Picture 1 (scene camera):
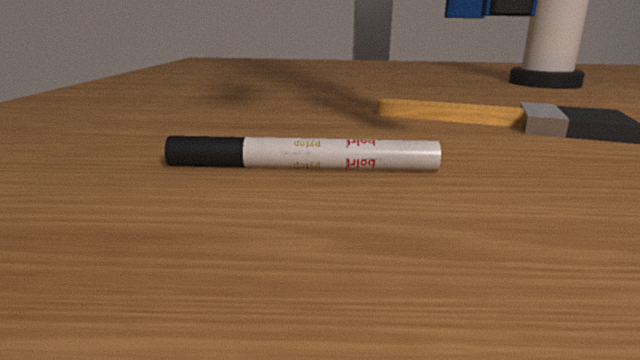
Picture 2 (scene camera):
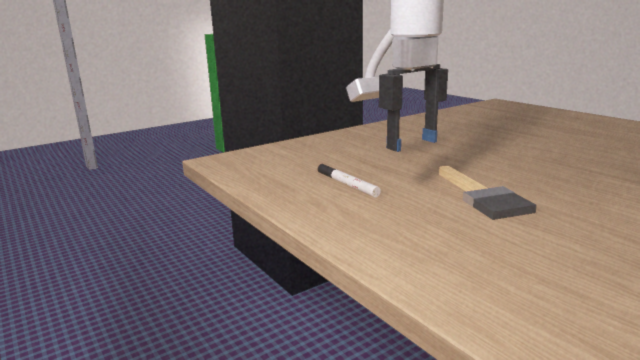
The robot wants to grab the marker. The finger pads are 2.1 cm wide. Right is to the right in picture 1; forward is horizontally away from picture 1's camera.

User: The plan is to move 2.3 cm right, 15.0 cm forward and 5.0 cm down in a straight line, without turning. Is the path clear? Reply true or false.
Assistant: true
